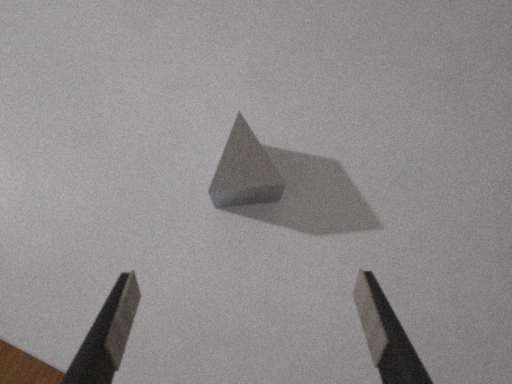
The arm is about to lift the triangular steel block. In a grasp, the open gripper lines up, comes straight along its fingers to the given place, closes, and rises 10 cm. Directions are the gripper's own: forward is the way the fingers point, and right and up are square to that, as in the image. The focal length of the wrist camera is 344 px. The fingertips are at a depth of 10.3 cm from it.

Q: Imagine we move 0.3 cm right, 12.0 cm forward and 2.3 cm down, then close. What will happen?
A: It's held firmly, and lifts cleanly.

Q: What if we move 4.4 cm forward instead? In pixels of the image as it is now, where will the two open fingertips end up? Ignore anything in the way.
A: (166, 195) and (327, 195)

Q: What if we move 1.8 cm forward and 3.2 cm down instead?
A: (165, 301) and (329, 299)

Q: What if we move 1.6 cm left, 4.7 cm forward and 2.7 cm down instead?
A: (139, 240) and (283, 240)
